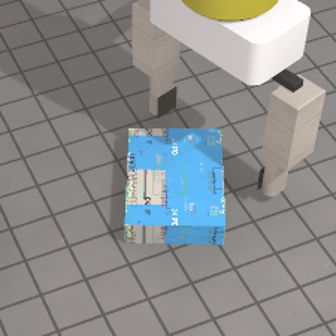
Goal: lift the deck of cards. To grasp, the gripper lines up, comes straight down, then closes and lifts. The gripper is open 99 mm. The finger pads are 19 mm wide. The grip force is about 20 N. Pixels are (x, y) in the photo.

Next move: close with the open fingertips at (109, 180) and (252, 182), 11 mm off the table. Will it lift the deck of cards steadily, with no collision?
Yes
